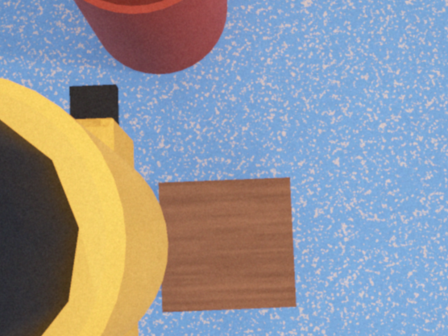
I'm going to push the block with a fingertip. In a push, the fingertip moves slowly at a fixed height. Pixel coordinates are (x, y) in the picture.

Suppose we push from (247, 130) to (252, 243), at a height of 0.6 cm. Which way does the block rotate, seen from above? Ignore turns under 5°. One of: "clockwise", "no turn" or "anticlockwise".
clockwise
